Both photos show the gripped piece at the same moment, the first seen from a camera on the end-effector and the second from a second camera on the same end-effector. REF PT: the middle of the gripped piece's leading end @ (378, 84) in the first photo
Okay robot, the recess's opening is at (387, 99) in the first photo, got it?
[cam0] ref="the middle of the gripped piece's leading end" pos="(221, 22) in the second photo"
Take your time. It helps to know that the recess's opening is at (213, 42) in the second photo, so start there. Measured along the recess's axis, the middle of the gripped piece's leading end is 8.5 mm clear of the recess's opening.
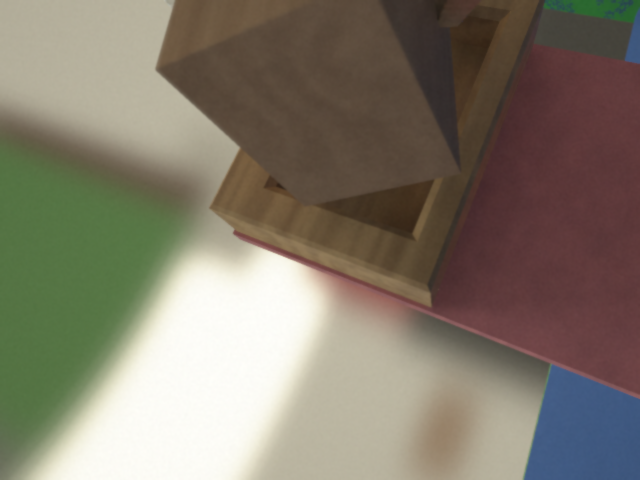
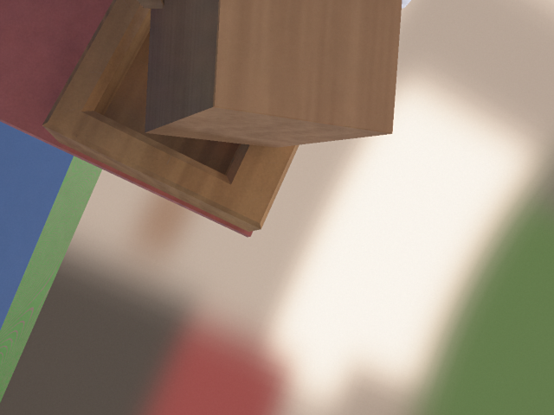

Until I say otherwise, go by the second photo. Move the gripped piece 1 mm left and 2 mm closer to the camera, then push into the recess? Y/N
No. Swing the gripped piece's rear end 16° left and 5° farther from the camera, pivoting on its leading end. Turn it 24° clockwise, as seen from its rear end. Then make that move, and push it straight in.

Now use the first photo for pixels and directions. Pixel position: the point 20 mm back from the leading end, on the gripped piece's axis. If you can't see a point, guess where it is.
(341, 18)

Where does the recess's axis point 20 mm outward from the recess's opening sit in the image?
(377, 45)

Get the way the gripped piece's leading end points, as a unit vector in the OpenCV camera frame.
[0.47, 0.41, 0.78]

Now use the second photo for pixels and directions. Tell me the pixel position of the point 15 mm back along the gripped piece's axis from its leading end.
(246, 1)

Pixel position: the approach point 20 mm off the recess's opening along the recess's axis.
(221, 2)

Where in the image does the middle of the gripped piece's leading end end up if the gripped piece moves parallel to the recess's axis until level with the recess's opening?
(217, 37)

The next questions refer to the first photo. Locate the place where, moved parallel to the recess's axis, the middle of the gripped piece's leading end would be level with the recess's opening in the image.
(382, 104)
